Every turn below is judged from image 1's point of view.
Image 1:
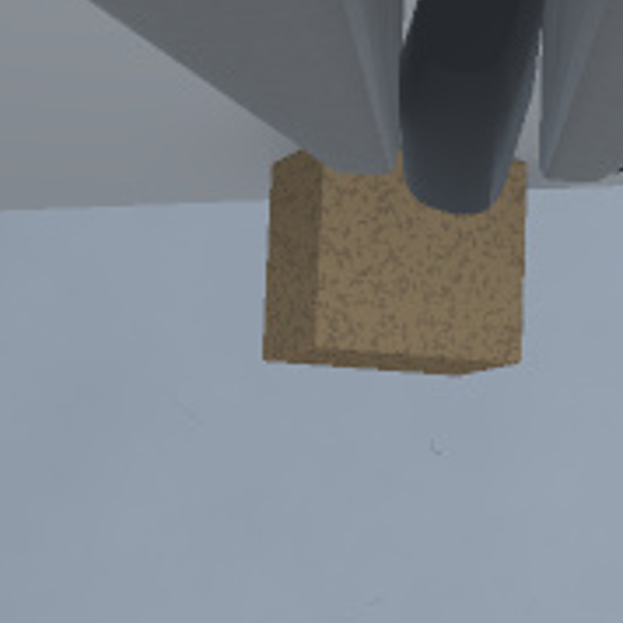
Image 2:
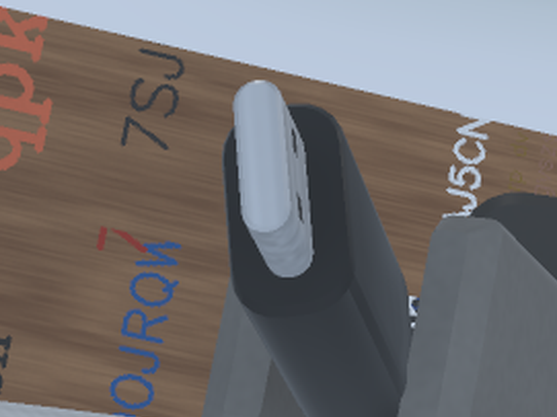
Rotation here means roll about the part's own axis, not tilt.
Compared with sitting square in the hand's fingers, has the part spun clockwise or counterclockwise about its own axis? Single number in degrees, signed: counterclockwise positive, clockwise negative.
-15
